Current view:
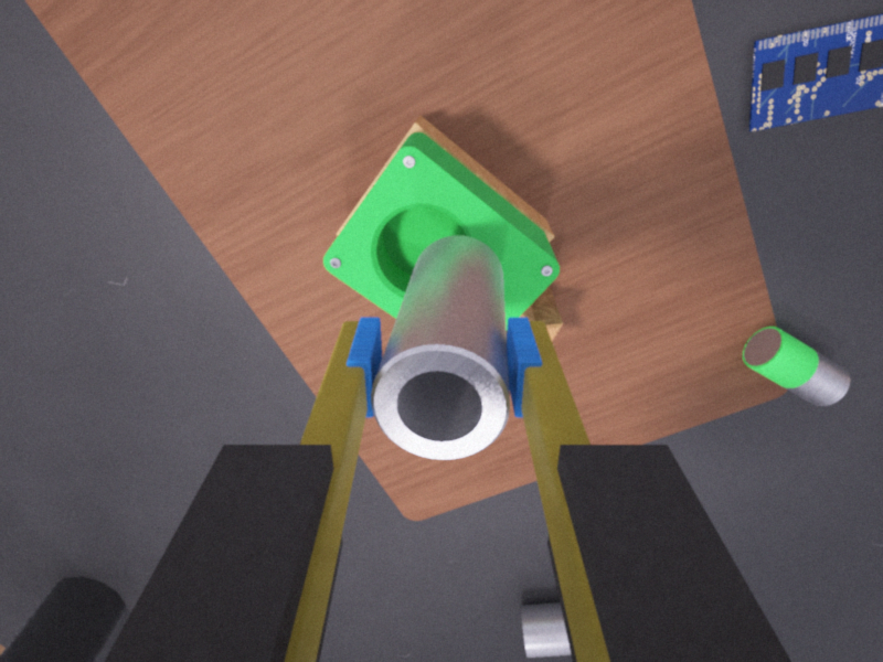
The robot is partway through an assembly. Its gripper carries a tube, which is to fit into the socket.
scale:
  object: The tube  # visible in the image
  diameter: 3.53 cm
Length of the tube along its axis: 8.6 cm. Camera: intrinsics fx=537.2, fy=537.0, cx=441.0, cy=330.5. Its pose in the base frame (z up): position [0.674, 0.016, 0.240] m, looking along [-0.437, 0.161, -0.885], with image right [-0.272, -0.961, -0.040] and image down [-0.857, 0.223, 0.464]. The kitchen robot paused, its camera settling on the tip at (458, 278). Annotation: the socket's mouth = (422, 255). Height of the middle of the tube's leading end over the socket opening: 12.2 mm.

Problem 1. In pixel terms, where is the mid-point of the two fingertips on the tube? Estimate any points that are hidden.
(444, 342)

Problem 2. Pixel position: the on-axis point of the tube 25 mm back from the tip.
(454, 305)

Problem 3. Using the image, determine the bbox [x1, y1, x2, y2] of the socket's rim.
[375, 208, 469, 298]

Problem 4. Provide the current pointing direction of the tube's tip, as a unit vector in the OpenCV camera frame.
[0.08, -0.46, 0.88]

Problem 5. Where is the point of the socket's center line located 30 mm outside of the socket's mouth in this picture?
(416, 283)

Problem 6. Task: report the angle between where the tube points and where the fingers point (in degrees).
4.7 deg

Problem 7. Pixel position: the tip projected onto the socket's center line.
(420, 265)

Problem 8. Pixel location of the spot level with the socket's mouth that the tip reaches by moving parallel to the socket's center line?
(458, 267)

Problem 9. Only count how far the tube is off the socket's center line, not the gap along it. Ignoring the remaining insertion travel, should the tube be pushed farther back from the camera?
No.

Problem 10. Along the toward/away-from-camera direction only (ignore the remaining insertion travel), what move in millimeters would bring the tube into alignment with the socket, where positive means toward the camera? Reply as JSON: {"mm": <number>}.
{"mm": 3.5}

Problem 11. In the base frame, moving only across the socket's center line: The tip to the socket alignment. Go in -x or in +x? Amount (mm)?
+x, 9.0 mm

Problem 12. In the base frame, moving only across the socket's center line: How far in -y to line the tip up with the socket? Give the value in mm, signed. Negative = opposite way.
-12.8

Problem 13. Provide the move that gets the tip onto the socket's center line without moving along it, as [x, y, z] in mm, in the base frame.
[9.0, 12.8, 0.0]

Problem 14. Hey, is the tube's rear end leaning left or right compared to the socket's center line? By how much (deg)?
left, 2.4 deg

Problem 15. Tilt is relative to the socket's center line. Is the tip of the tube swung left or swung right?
It's swung right.

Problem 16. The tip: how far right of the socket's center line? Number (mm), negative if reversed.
15.3

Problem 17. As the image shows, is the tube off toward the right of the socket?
Yes

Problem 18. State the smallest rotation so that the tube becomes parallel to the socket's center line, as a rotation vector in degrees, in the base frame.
[2, -1, 0]
